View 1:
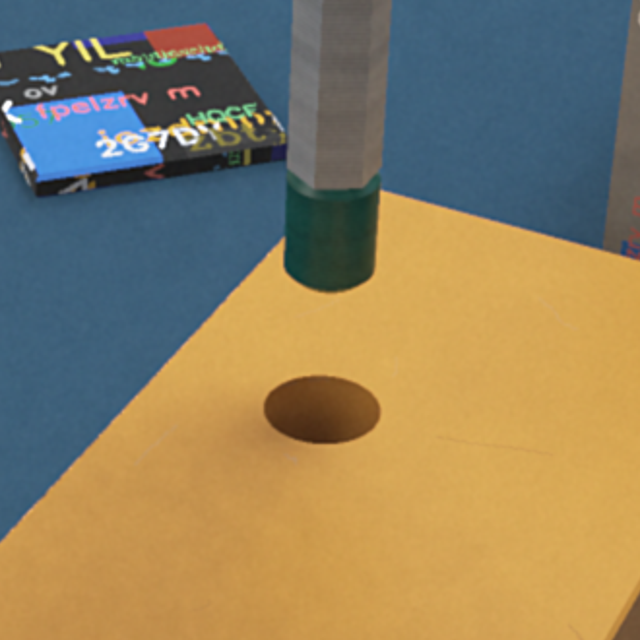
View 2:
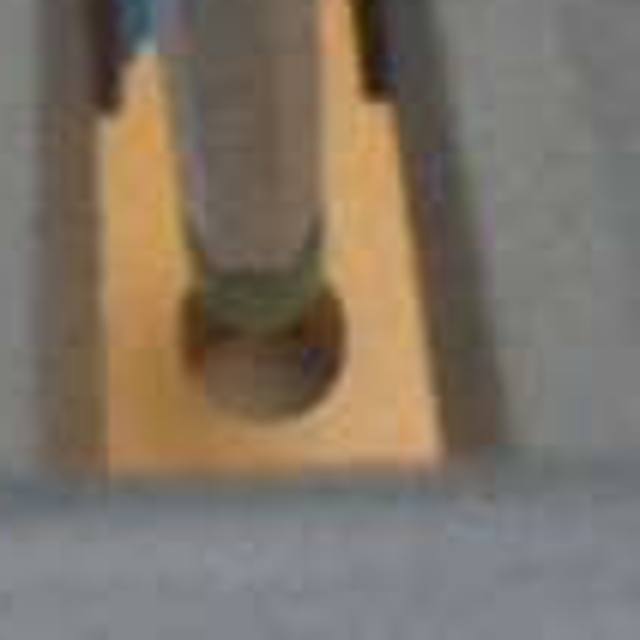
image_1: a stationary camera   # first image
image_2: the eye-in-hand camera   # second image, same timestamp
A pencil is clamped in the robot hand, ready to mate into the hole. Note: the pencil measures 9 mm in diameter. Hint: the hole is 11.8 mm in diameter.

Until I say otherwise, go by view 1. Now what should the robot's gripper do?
It's lined up and straight, so slide it straight in.
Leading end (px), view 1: [328, 273]
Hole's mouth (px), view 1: [322, 409]
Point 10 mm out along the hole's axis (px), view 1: [326, 326]
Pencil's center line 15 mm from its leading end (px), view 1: [335, 139]
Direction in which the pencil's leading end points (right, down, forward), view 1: [-0.03, 0.83, 0.56]
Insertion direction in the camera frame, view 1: [-0.03, 0.83, 0.56]
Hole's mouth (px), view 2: [262, 332]
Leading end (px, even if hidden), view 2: [256, 263]
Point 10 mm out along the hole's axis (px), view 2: [258, 290]
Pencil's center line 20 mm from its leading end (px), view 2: [247, 162]
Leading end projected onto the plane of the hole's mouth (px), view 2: [262, 332]
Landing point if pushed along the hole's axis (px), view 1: [322, 409]
